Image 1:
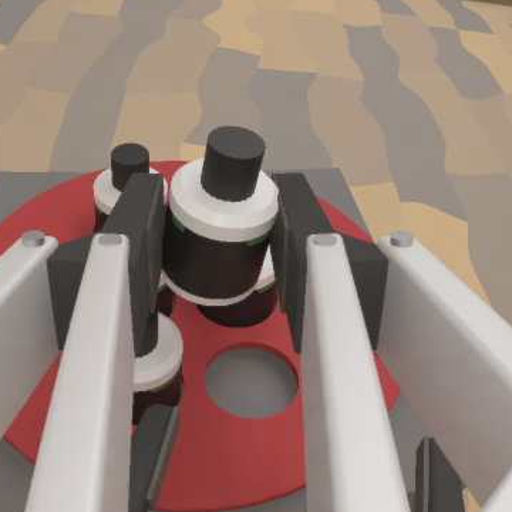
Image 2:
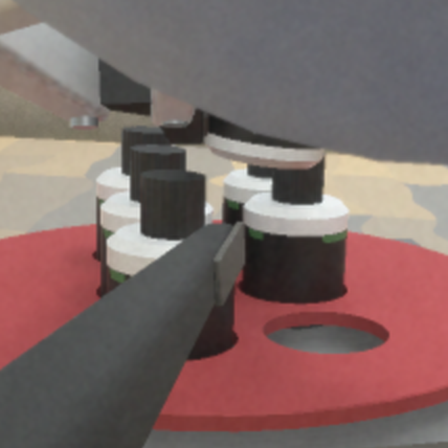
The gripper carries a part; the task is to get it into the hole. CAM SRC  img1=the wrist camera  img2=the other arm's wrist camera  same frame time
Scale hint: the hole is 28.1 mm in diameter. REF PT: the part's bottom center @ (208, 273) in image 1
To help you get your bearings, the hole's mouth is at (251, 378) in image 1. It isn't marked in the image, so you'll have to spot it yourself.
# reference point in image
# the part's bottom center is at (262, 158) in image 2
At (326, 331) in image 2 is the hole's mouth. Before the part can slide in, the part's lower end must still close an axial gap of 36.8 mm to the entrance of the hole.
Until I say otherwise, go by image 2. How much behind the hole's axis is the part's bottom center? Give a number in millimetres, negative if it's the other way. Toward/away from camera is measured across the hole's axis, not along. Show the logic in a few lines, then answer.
Image 2: bottom at (262, 158), hole at (326, 331)
Image 1: bottom at (208, 273), hole at (251, 378)
Let g be the gap along the axis, d the offset away from image 2's camera, and s the offset to the right in image 2
s ≈ -15.8 mm
In image 2 it looks 36.7 mm out along the axis: 0.94 g + 0.33 d + 0.01 s = 36.7
In image 1 it looks 25.0 mm out along the axis: 0.56 g + 0.82 d + 0.07 s = 25.0
Solving: g = 36.9 mm, d = 6.7 mm
=> +6.7

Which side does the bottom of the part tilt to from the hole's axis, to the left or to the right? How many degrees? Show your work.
Bottom at (262, 158)
10 mm back along its center line: (268, 113)
If it were straight, that would be at (264, 112)
The difference has a component of 4.2 px to the right
At about 4.67 px/mm, that's 4.2 / 4.67 = 0.9 mm
Its tail end leans asin(0.9 / 10) = 5° that way, so its bottom points to the left
=> 5° left

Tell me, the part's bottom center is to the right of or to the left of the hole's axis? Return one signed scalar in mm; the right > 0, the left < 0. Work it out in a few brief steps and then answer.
Bottom at (262, 158), hole at (326, 331)
Gap along the axis ≈ 36.8 mm
Pushed straight in, it lands at (256, 318)
Its miss has a component of 70.9 px to the left
Scale that way ≈ 4.48 px/mm
Offset = 70.9 / 4.48 = 15.8 mm
=> -15.8
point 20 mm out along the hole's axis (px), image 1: (259, 339)
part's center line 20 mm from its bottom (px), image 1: (220, 217)
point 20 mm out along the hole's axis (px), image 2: (331, 244)
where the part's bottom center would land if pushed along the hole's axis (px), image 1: (201, 354)

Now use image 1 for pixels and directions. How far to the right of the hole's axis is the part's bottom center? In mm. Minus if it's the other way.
-15.9

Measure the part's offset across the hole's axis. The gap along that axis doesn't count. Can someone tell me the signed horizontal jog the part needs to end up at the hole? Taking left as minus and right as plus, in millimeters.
+15.9 mm
